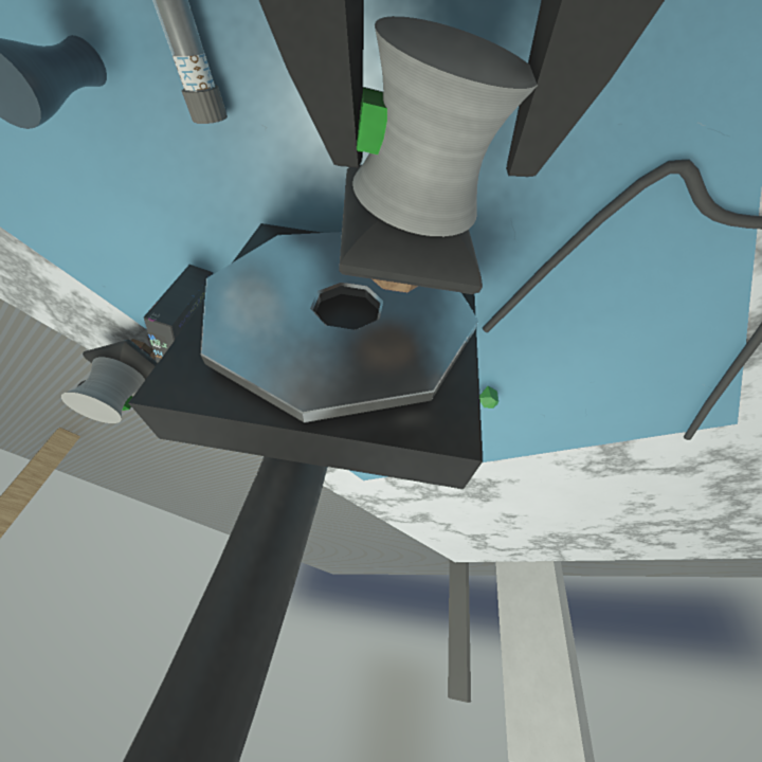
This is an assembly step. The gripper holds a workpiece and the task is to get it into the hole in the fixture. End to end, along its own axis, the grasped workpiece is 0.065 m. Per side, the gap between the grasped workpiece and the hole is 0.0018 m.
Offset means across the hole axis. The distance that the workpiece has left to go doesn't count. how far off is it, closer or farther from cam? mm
farther, 1.4 mm
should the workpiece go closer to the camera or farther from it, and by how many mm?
closer to the camera, 1.4 mm
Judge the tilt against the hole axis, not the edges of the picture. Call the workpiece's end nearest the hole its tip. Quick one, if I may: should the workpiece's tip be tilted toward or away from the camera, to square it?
Toward
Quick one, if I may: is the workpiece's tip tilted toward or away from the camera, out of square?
Away
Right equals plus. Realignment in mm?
-18.0 mm
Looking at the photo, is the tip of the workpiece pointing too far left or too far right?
It's pointing too far left.
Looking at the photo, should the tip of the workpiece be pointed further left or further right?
It should be pointed further right.
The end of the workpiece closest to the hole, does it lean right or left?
It leans left.
